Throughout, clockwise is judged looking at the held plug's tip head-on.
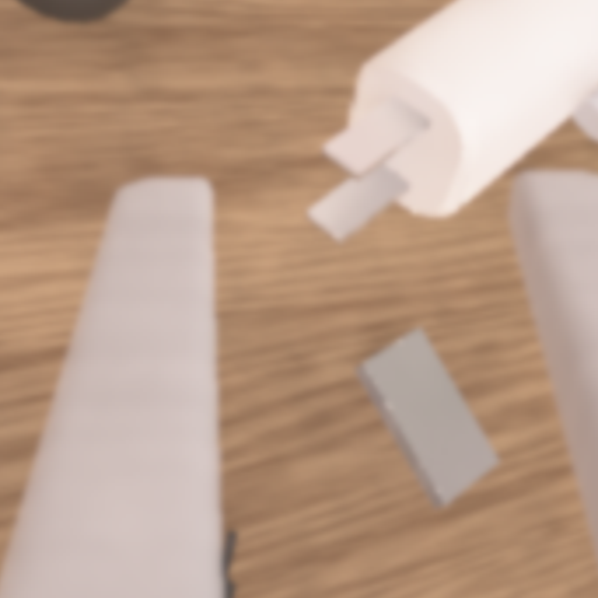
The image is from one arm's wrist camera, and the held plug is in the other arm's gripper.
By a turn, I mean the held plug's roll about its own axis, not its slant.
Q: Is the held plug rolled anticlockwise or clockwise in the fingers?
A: Anticlockwise
